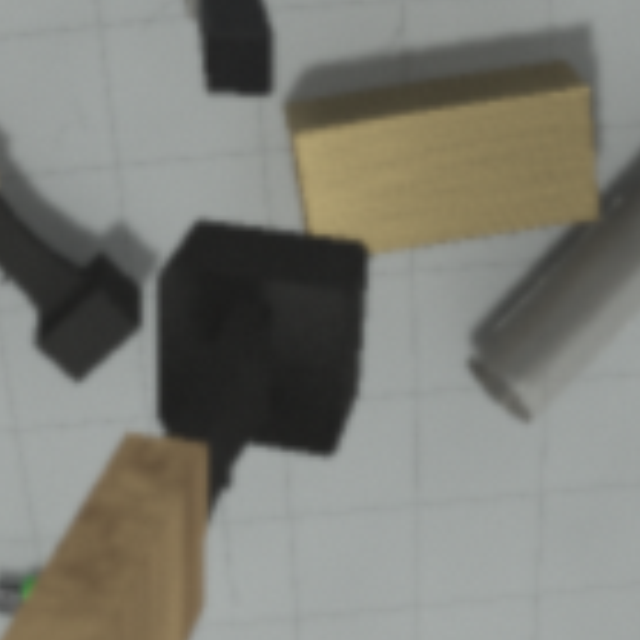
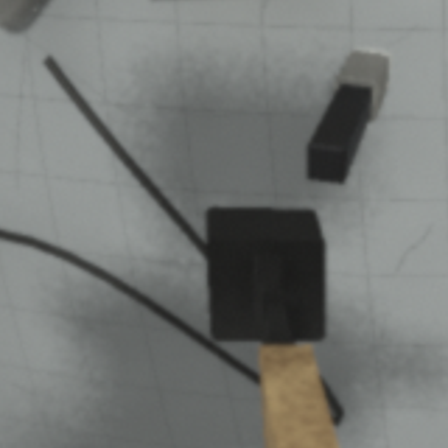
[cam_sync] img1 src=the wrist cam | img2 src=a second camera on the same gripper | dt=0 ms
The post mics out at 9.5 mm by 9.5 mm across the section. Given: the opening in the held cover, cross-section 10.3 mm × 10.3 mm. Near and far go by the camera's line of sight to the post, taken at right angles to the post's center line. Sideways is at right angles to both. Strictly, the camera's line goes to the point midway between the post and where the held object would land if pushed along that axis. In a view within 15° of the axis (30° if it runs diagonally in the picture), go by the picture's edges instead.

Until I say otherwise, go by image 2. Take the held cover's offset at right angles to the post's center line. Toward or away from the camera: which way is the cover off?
Toward the camera
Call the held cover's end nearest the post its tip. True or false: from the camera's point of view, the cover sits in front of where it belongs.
True
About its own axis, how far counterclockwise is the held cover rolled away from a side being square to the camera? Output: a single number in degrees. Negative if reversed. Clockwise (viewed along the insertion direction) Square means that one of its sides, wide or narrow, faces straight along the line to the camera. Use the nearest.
-7
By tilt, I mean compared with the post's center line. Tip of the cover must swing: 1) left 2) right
2
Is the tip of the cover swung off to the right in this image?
No.
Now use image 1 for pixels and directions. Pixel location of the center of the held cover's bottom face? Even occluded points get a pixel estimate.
[277, 309]
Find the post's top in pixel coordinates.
[240, 65]
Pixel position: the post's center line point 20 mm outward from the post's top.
[249, 109]
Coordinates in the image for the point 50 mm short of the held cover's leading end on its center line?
[127, 596]
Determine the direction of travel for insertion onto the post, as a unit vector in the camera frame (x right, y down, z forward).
[0.00, -0.53, 0.85]
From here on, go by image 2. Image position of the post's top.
[325, 165]
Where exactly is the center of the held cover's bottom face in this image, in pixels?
[261, 256]
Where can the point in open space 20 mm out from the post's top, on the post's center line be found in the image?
[309, 201]
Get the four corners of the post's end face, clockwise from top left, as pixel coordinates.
[309, 147], [342, 152], [341, 182], [308, 178]
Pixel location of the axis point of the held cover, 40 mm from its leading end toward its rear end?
[287, 398]
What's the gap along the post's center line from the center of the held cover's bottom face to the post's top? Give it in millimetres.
60.8 mm
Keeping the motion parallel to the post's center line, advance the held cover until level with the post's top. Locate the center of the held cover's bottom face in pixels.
[324, 130]
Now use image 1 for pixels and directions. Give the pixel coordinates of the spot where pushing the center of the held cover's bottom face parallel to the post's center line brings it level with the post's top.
[243, 123]
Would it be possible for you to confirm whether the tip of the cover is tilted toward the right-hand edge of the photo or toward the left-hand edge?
It is tilted toward the right-hand edge.
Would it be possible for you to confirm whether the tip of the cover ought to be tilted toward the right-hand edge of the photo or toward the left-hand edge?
It ought to be tilted toward the left-hand edge.
